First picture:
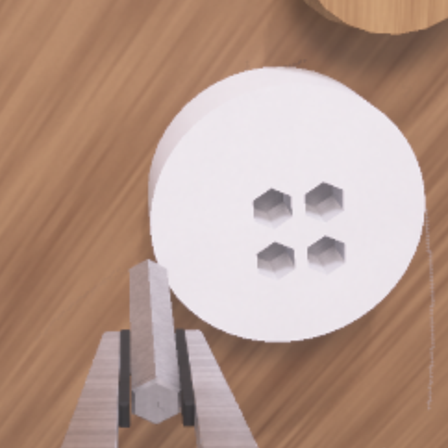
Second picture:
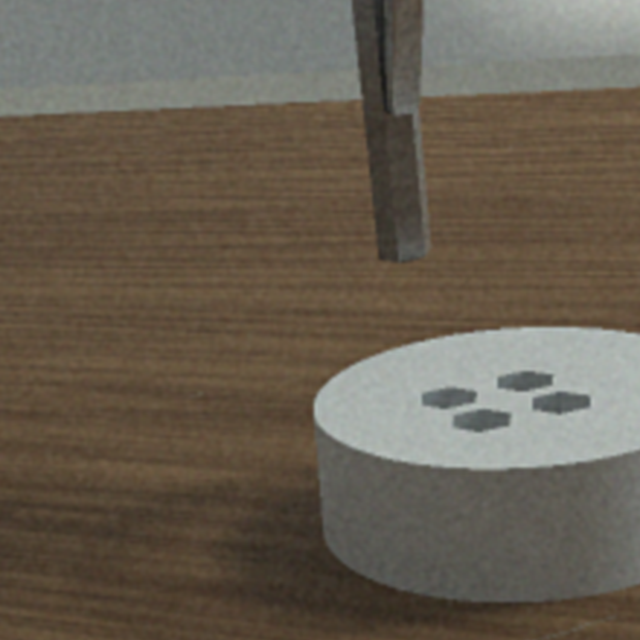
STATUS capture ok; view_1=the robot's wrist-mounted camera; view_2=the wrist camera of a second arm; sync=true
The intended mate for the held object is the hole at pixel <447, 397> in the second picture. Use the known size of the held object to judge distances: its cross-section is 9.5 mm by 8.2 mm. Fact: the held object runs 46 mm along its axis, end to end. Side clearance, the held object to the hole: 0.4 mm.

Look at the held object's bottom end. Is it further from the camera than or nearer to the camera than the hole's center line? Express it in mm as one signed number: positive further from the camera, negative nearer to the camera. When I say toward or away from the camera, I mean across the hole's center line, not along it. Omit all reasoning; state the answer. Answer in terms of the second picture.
30.7

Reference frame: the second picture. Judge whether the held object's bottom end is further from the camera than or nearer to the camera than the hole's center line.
Further

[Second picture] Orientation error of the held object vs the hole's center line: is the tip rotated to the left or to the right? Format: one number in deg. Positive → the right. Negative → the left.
2

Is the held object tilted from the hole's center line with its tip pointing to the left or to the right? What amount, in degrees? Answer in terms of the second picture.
Right, 2°

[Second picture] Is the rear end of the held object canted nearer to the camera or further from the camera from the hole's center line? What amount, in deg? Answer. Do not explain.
Nearer, 1°
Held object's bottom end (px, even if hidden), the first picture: (148, 277)
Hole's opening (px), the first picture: (276, 261)
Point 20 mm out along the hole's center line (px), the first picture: (292, 298)
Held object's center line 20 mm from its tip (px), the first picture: (151, 323)
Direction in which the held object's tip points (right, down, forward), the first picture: [-0.02, -0.40, 0.92]
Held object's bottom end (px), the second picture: (405, 256)
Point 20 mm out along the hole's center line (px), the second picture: (442, 276)
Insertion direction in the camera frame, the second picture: [0.14, 0.89, 0.43]
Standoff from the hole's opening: 15.3 mm
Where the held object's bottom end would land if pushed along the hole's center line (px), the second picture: (409, 340)
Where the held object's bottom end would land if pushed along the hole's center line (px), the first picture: (146, 250)

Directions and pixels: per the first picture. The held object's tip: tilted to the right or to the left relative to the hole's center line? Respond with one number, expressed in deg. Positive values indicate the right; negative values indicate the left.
1
